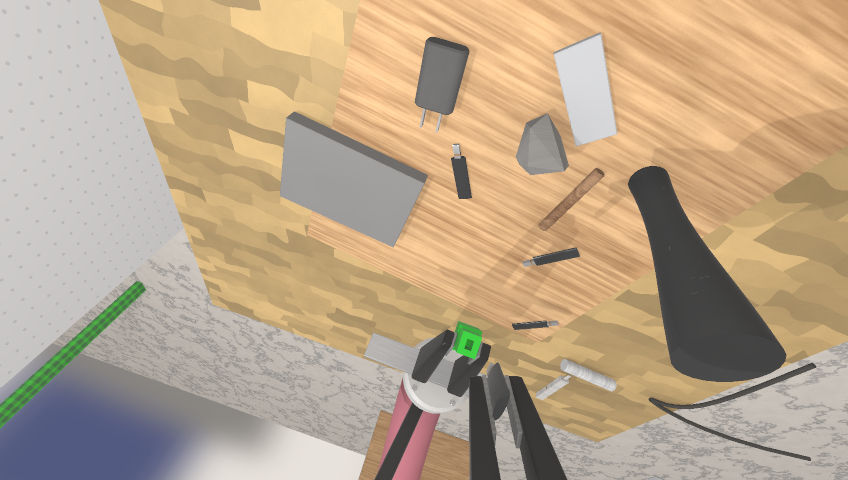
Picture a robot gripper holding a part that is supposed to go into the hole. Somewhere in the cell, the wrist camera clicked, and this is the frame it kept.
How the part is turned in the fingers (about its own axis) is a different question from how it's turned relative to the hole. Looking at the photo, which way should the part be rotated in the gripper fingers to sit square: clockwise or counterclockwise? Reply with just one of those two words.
counterclockwise
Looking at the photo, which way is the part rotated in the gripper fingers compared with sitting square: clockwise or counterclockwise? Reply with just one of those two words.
clockwise
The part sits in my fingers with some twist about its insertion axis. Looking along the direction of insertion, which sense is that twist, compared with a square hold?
Clockwise
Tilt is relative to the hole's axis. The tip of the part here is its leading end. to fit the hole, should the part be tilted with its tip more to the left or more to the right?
left
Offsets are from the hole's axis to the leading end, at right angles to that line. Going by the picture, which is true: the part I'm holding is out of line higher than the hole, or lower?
lower
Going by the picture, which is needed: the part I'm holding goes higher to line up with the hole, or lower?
higher
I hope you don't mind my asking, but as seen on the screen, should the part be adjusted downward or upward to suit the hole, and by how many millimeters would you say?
Upward, 8.6 mm
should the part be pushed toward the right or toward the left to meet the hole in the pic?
toward the left
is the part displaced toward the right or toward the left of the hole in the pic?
toward the right
